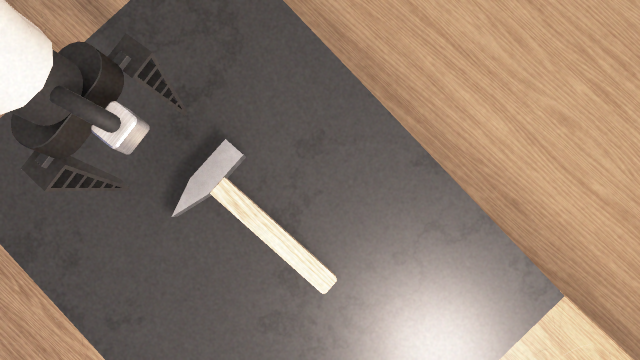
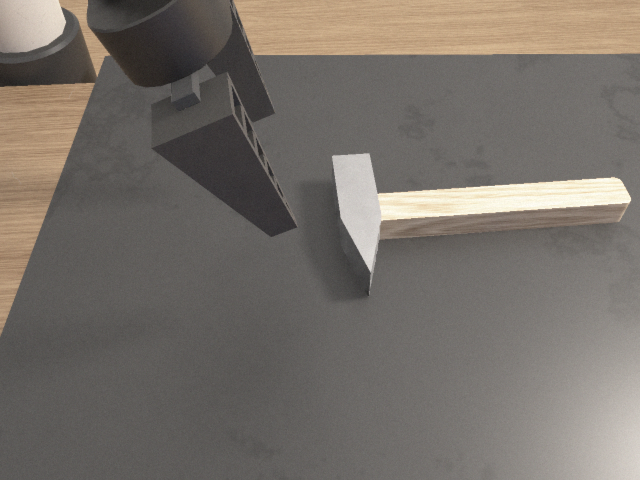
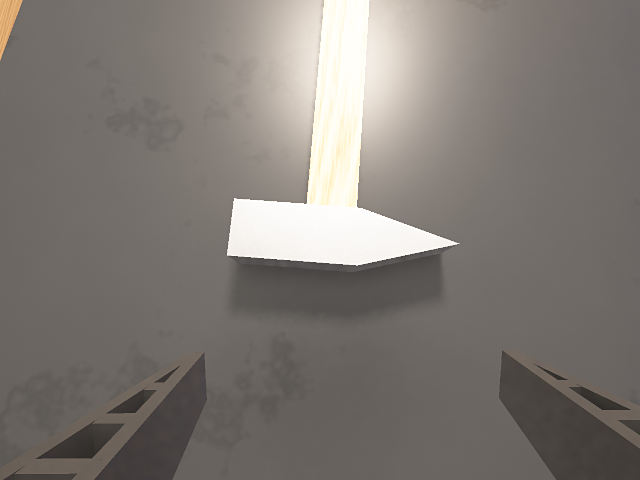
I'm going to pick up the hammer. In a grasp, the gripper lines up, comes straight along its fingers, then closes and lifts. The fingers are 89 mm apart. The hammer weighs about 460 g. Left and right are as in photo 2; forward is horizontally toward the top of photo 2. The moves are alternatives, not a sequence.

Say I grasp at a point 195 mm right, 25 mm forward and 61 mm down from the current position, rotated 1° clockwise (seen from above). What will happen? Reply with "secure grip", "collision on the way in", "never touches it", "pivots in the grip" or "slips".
pivots in the grip

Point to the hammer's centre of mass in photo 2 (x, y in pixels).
(371, 210)

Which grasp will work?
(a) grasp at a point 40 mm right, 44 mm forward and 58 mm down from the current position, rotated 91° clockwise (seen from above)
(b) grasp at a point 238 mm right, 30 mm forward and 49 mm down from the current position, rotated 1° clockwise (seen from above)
(a)
